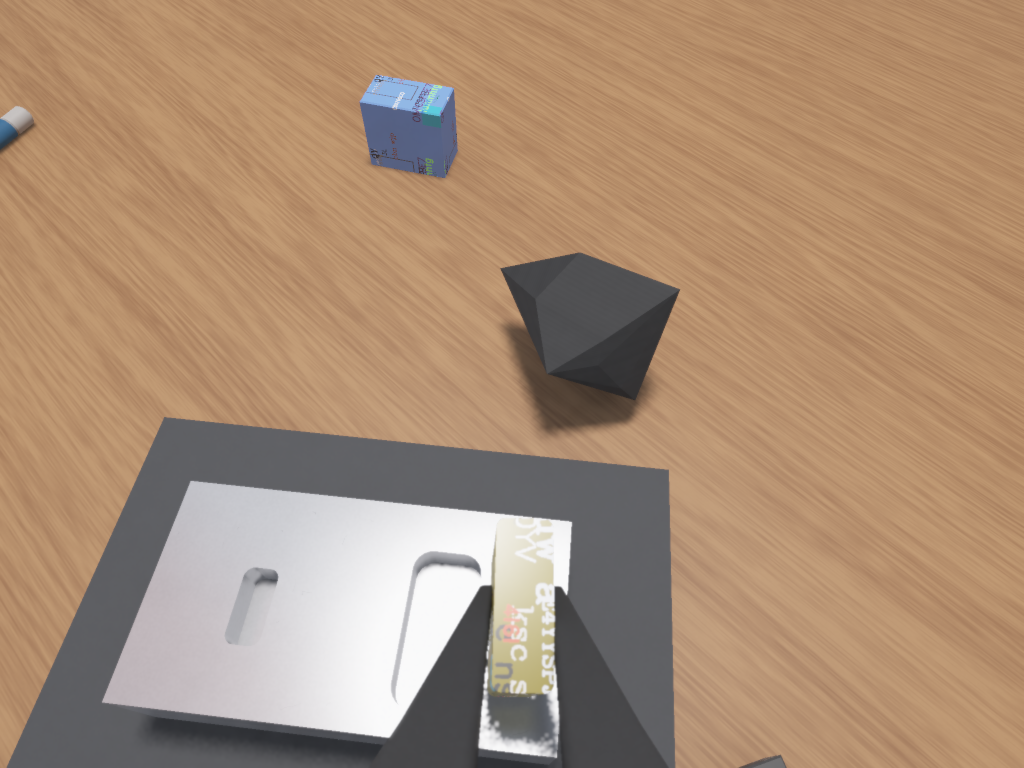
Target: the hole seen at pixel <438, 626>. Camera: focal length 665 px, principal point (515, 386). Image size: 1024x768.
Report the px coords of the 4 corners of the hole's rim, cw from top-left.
(416, 548), (484, 556), (462, 715), (386, 706)
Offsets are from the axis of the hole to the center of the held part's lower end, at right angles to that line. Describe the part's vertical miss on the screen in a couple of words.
Too far down
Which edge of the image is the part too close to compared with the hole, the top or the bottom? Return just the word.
bottom
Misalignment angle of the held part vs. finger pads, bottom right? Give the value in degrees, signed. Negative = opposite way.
-4
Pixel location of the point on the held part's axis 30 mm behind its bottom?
(521, 606)
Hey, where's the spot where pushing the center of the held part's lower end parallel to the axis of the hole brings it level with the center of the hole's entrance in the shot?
(512, 633)
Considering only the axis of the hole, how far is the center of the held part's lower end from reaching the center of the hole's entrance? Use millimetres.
Can't tell exactly when looking along the axis: probably 2 to 21 mm. A look from the side would settle it.
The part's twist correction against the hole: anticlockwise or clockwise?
The twist correction is clockwise.
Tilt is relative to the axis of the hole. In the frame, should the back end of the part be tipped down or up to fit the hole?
up
